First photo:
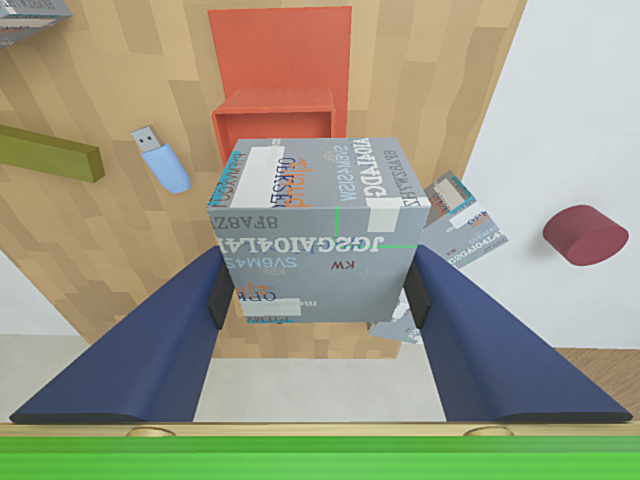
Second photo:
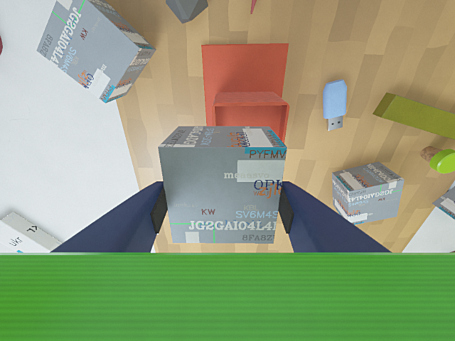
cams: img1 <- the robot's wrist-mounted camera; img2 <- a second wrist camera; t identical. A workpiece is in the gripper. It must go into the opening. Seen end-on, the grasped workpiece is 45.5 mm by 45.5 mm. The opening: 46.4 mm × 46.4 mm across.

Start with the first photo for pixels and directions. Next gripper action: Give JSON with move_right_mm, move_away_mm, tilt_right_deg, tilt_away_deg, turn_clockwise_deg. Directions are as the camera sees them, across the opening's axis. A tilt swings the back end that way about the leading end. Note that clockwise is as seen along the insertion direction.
{"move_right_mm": -16.6, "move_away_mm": 5.4, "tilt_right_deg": -1, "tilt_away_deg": -5, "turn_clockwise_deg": -1}
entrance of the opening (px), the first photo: (279, 167)
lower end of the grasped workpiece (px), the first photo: (317, 201)
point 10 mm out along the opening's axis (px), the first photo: (276, 177)
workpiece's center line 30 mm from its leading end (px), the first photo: (318, 268)
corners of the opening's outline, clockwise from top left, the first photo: (214, 113), (331, 111), (330, 210), (238, 212)
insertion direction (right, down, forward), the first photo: [0.00, -0.62, 0.78]
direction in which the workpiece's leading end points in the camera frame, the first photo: [-0.01, -0.69, 0.72]
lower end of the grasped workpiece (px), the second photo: (224, 167)
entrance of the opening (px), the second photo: (249, 139)
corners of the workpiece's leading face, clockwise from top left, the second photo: (178, 125), (269, 126), (261, 201), (186, 201)
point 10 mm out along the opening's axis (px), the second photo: (250, 145)
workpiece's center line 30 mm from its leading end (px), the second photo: (222, 197)
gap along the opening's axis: 34.0 mm
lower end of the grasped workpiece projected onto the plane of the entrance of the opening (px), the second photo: (224, 143)
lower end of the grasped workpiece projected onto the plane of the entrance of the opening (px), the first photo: (317, 162)
